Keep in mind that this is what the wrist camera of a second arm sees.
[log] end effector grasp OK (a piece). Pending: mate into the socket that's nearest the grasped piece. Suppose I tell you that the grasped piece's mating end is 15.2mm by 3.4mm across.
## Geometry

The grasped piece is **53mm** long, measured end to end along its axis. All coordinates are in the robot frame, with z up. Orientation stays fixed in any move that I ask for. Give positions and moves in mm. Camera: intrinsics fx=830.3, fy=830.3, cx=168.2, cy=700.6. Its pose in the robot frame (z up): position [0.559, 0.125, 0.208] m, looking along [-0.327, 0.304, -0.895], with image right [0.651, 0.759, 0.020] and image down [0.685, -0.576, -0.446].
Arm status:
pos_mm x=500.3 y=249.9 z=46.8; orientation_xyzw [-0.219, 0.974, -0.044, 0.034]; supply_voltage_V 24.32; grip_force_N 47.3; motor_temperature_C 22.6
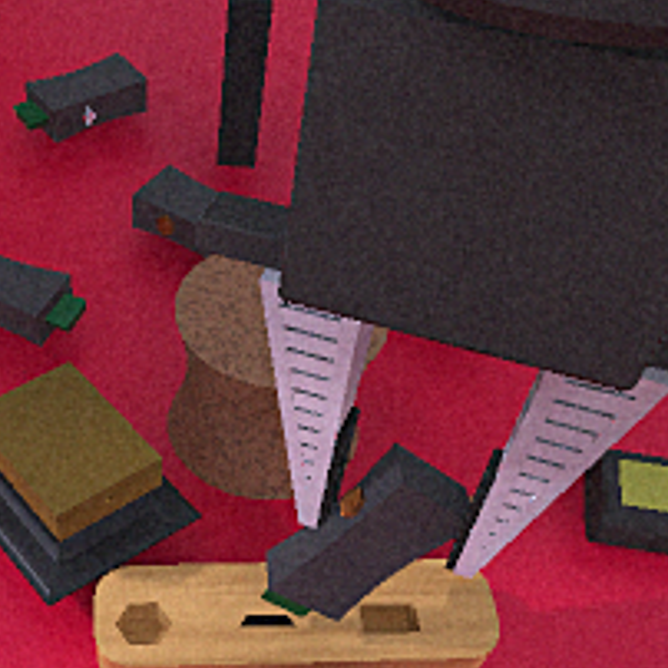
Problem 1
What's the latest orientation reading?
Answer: [-0.219, 0.974, -0.044, 0.034]
